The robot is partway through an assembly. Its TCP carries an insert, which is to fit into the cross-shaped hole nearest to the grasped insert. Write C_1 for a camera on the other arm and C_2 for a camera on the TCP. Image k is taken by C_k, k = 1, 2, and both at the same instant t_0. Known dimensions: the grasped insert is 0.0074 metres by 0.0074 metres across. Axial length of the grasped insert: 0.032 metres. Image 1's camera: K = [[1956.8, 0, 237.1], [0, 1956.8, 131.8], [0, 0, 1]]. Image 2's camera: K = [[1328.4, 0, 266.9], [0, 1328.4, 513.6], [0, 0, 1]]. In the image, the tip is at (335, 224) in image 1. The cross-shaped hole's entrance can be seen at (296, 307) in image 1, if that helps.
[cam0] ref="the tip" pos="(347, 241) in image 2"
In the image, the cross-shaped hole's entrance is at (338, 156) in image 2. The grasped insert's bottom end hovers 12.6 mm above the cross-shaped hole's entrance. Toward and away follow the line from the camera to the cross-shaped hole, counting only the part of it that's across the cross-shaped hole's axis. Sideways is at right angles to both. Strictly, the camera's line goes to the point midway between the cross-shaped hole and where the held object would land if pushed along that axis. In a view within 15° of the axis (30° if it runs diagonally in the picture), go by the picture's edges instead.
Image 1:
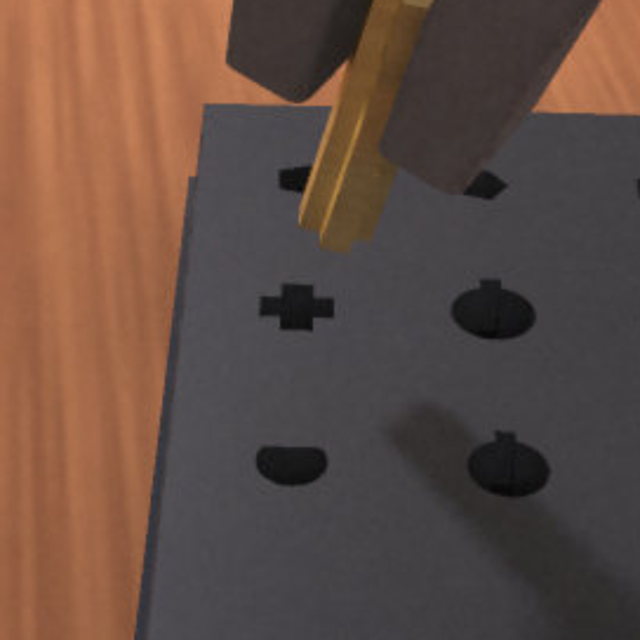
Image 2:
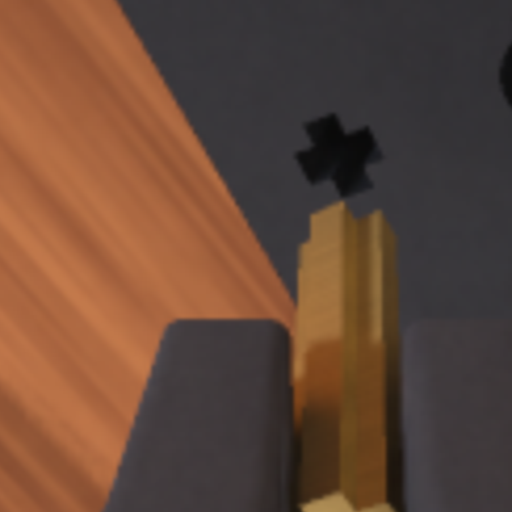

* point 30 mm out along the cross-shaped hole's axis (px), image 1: (302, 63)
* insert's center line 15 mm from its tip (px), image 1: (371, 118)
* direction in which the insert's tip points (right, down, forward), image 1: [-0.20, 0.70, 0.68]
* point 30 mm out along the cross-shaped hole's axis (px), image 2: (230, 354)
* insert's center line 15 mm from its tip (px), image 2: (347, 360)
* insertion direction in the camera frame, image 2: [0.31, -0.67, 0.67]
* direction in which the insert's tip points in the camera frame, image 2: [0.04, -0.74, 0.68]
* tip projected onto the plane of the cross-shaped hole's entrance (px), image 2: (385, 165)
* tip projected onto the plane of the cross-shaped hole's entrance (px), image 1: (331, 322)
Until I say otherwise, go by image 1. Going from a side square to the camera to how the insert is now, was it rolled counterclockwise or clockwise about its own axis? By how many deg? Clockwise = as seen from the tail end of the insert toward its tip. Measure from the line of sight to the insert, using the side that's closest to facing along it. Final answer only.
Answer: 11° counterclockwise
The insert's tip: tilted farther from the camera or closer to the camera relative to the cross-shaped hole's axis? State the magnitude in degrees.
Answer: 10° farther
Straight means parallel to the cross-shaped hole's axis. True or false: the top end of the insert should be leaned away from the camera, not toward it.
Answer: True
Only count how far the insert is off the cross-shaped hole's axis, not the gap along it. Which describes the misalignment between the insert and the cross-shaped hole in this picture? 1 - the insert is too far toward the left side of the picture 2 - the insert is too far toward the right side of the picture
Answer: 2
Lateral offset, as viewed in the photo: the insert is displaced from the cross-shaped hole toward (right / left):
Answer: Right
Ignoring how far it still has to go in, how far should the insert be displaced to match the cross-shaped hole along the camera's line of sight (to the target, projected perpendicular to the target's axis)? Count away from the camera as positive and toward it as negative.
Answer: +2.3 mm
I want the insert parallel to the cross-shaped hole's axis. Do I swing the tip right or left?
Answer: right
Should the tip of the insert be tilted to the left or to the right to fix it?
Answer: The tip should be tilted to the right.
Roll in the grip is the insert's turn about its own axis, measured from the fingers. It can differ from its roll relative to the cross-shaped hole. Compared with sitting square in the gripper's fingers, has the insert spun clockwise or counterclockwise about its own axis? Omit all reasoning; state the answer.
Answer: counterclockwise
